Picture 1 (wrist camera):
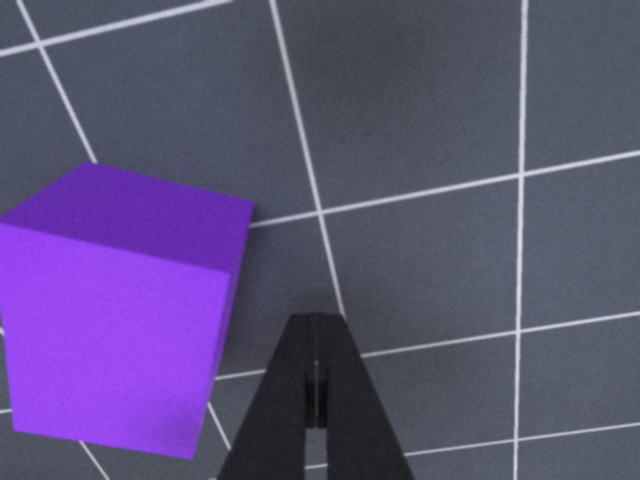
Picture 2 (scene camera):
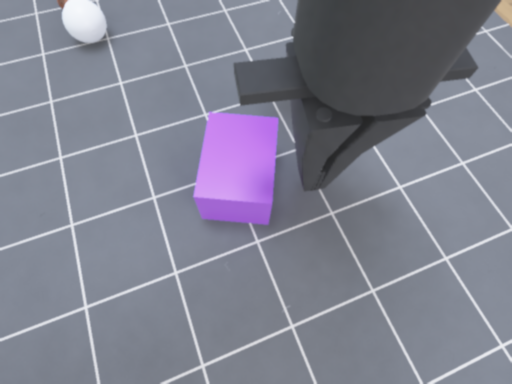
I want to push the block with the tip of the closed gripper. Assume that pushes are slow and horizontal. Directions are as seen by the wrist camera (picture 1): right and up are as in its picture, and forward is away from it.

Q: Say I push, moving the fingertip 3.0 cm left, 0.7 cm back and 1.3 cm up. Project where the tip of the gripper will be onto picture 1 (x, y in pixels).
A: (194, 288)

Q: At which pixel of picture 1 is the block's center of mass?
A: (139, 310)

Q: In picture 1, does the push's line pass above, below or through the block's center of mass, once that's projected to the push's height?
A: Above it

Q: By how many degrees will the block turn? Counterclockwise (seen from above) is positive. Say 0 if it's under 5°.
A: 15
